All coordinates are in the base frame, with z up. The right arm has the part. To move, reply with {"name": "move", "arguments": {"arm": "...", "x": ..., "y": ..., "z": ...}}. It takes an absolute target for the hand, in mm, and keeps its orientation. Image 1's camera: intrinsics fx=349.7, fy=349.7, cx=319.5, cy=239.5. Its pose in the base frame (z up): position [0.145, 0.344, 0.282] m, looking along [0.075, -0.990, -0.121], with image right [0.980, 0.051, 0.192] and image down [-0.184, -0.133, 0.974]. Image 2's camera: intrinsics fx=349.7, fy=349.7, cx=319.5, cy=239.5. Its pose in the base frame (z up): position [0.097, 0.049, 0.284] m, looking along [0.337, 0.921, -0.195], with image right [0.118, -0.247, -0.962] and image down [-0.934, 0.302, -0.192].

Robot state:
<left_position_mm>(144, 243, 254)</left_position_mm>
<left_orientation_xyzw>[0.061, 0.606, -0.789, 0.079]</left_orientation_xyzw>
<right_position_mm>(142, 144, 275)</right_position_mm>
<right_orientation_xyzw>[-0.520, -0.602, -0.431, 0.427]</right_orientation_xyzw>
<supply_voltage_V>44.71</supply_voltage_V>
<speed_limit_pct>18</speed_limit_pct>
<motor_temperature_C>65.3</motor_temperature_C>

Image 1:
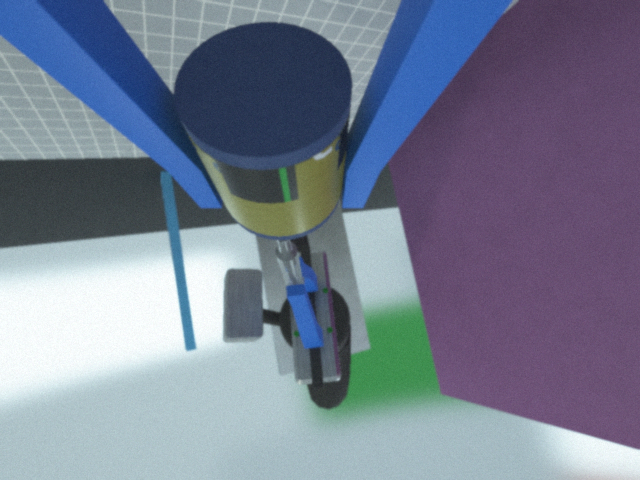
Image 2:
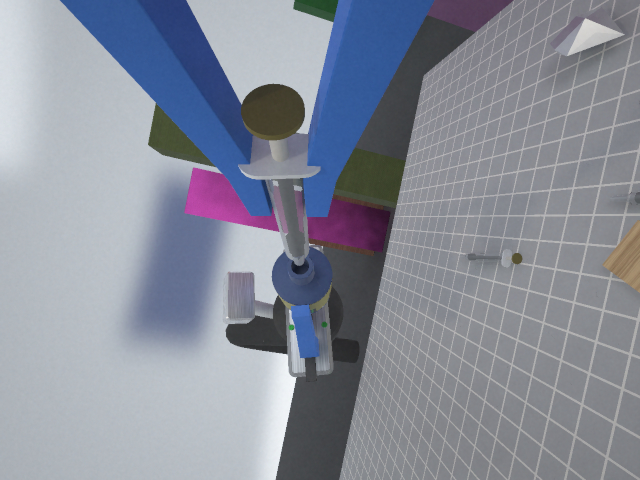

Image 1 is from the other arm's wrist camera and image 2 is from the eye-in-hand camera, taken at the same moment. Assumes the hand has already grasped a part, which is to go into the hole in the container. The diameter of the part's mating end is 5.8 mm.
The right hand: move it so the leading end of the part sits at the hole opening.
{"name": "move", "arguments": {"arm": "right", "x": 146, "y": 167, "z": 271}}
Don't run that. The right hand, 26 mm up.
{"name": "move", "arguments": {"arm": "right", "x": 142, "y": 144, "z": 301}}
